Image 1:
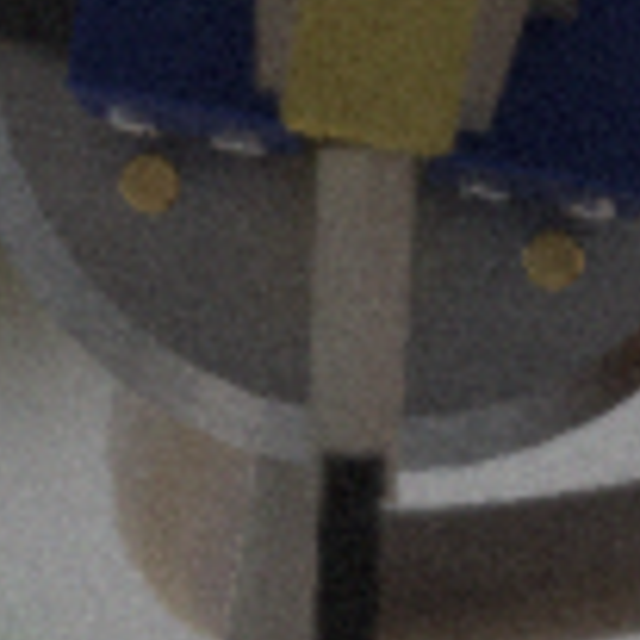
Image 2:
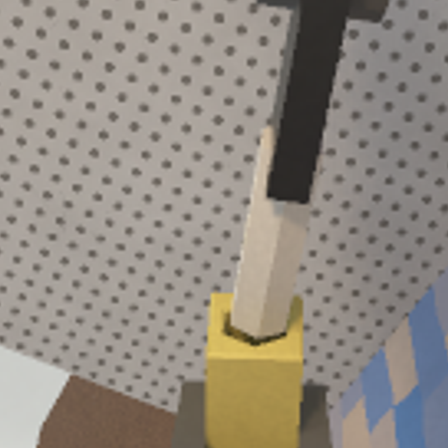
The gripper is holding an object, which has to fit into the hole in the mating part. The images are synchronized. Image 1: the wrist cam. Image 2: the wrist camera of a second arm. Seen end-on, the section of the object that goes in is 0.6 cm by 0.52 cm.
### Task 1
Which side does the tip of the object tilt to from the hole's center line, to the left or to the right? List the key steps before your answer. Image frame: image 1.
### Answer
Tip at (367, 150)
20 mm back along its center line: (350, 510)
If it were straight, that would be at (305, 505)
The difference has a component of 45.2 px to the right
At about 17.49 px/mm, that's 45.2 / 17.49 = 2.6 mm
Its rear end leans asin(2.6 / 20) = 7° that way, so its tip points to the left
So: Left
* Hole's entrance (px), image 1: (365, 142)
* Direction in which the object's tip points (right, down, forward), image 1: [0.05, -0.97, -0.25]
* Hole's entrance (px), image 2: (255, 322)
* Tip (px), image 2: (257, 320)
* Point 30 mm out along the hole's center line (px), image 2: (265, 17)
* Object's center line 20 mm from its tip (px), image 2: (294, 133)
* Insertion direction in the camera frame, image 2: [-0.02, 0.74, 0.68]
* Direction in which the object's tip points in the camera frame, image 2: [-0.15, 0.73, 0.67]
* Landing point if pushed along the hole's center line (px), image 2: (257, 323)
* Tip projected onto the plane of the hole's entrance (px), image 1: (368, 142)
